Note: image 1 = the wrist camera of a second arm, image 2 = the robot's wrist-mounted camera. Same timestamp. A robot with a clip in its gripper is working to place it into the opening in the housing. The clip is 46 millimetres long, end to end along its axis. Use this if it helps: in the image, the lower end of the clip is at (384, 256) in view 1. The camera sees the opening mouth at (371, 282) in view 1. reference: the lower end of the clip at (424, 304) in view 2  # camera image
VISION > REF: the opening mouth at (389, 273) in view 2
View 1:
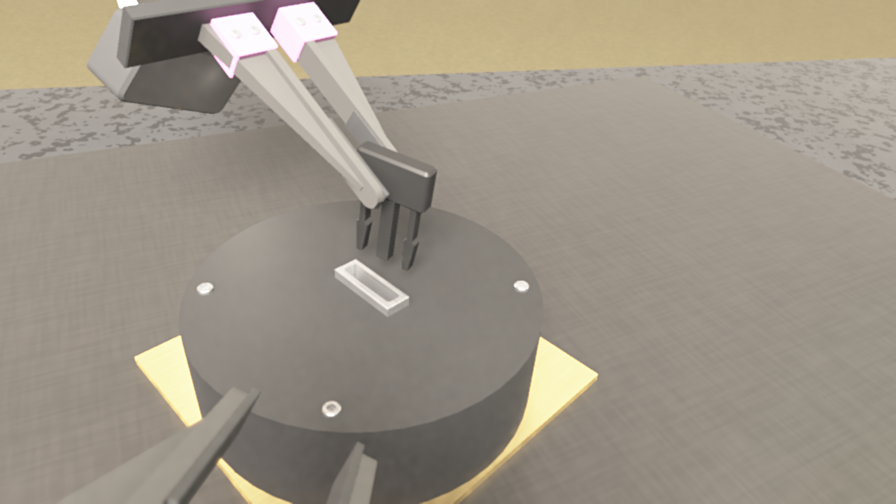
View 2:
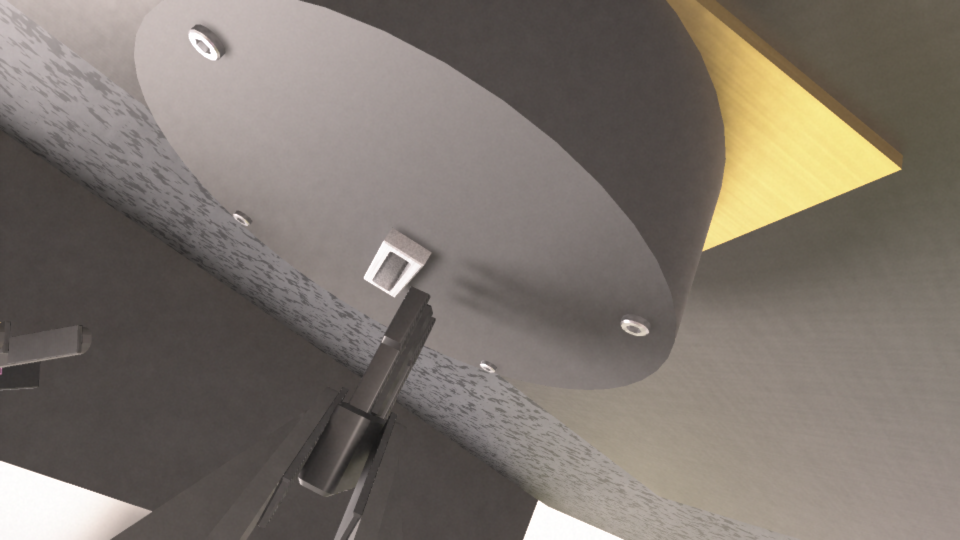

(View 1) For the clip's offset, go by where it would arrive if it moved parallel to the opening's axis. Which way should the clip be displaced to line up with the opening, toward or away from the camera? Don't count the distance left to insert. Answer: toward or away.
toward
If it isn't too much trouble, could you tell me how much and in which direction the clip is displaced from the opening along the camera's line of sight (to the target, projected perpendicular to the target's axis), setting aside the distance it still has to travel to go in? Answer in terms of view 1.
11.3 mm away from the camera
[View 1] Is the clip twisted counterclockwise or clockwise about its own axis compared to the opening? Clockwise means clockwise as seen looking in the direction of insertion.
counterclockwise
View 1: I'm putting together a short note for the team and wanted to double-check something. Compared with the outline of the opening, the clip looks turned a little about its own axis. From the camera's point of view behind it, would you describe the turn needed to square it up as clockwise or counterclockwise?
Clockwise
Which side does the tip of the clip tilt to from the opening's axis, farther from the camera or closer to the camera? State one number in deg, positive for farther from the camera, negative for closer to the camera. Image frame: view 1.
2
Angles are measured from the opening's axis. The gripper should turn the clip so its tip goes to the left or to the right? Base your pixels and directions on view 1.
So the tip goes to the right.
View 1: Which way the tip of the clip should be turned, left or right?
It should be turned to the right.
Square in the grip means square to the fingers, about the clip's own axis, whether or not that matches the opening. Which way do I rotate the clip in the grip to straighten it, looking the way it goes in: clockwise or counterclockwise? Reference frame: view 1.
clockwise
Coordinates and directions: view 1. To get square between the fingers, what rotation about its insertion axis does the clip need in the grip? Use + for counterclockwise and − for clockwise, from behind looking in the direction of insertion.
-13°
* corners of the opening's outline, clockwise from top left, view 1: (342, 269), (355, 263), (400, 295), (388, 302)
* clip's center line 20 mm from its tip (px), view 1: (389, 215)
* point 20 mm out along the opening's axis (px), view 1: (370, 239)
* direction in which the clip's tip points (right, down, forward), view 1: [-0.16, 0.79, 0.59]
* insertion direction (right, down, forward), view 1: [-0.06, 0.82, 0.57]
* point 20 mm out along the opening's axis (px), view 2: (348, 339)
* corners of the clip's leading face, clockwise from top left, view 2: (410, 285), (429, 294), (436, 320), (420, 313)
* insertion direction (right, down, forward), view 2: [0.43, -0.80, 0.42]
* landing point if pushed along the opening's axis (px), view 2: (432, 291)
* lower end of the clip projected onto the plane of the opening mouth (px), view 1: (384, 264)
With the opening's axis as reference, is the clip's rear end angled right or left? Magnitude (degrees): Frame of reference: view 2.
3° right
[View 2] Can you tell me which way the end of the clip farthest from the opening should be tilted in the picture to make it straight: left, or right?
Left
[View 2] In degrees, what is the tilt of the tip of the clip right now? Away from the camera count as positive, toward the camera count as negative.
-6°
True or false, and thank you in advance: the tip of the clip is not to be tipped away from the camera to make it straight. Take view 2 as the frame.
False
